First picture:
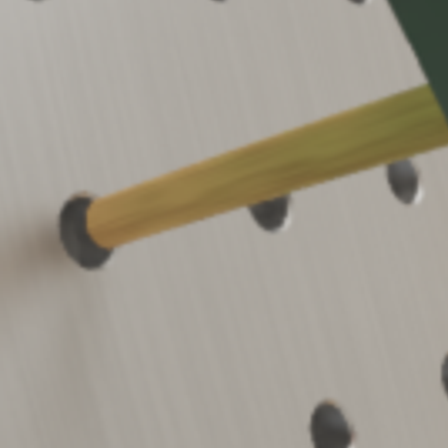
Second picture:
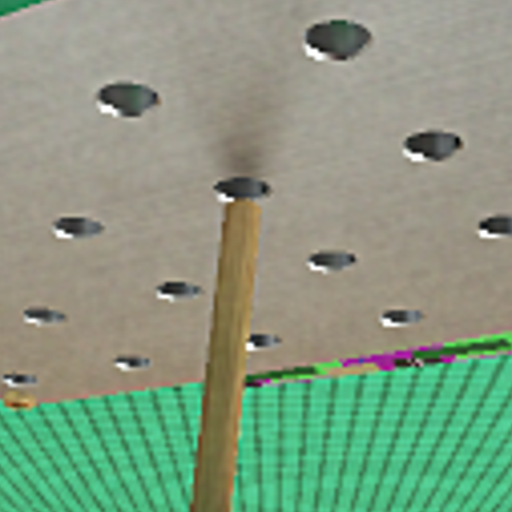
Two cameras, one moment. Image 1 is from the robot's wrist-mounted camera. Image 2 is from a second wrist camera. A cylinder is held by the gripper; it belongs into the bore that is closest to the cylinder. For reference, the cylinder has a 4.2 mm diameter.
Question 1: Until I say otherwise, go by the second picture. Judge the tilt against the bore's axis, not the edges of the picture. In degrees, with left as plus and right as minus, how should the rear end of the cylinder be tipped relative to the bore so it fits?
-4°
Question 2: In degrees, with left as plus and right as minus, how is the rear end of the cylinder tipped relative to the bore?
+4°
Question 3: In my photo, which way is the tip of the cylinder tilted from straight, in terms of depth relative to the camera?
Away from the camera
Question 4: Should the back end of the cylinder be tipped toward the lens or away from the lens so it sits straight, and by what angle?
Away from the lens, 3°
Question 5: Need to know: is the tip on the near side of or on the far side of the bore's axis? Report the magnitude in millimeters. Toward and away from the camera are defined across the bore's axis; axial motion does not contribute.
0.1 mm to the near side
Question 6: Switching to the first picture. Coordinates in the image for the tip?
(105, 223)
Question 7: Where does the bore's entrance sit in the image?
(90, 231)
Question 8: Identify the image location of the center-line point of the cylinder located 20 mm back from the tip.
(267, 168)
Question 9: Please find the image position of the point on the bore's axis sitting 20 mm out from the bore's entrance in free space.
(260, 167)
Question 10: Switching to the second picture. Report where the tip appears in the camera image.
(242, 207)
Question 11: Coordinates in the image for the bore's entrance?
(242, 190)
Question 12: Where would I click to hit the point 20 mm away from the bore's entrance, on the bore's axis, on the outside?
(238, 357)
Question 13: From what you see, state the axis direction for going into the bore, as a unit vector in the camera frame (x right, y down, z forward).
[0.04, -0.89, 0.45]
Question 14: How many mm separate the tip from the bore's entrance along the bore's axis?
2.2 mm
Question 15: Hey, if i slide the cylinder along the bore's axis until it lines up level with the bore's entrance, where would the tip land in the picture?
(243, 190)
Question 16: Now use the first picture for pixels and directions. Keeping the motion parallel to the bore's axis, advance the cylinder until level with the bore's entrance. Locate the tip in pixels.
(89, 229)
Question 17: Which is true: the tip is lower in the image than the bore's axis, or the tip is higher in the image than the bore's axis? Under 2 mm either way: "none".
none
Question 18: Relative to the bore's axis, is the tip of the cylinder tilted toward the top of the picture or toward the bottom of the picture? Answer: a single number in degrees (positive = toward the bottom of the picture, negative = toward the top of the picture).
-1
